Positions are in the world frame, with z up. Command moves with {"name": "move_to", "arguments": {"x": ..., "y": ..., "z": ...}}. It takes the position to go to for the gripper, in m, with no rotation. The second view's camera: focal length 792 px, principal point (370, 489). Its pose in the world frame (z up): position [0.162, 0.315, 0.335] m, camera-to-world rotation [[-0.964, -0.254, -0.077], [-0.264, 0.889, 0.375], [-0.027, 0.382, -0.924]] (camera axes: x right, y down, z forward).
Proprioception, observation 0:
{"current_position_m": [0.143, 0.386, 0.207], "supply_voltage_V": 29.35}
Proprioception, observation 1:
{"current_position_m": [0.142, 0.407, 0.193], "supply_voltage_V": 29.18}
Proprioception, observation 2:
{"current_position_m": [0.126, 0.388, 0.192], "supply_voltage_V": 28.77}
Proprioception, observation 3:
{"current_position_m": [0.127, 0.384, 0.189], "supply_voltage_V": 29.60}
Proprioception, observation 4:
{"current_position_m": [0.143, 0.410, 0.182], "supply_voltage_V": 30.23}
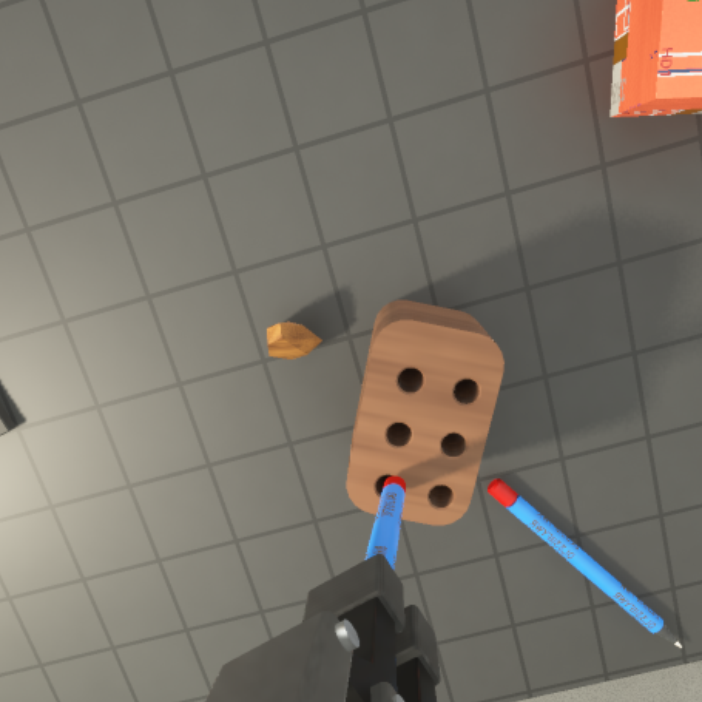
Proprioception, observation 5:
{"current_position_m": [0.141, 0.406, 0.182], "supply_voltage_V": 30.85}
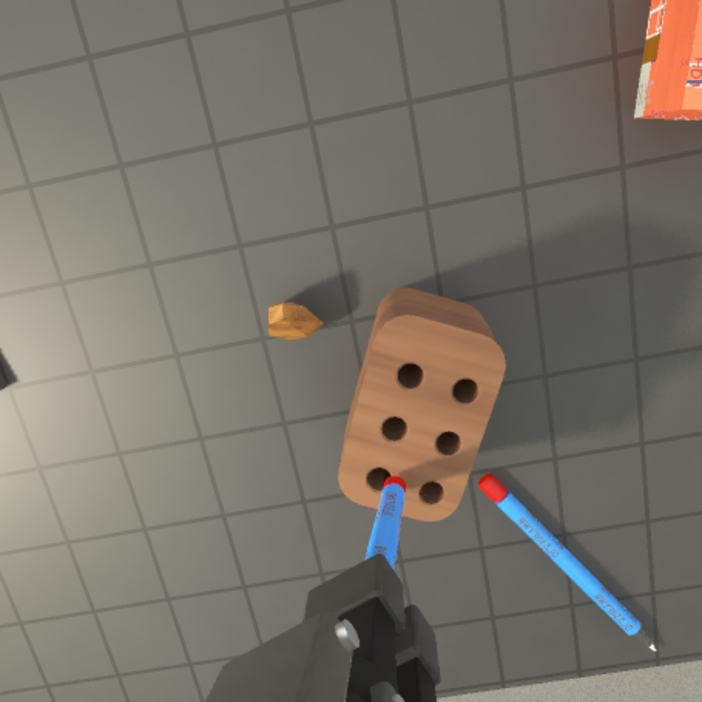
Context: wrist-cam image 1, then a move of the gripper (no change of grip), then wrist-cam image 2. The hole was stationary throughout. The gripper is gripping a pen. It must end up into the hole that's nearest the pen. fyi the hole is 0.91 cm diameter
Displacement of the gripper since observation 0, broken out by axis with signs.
[-0.002, 0.020, -0.025]
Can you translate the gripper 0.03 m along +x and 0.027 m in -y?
{"name": "move_to", "arguments": {"x": 0.171, "y": 0.379, "z": 0.182}}
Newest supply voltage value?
30.85 V
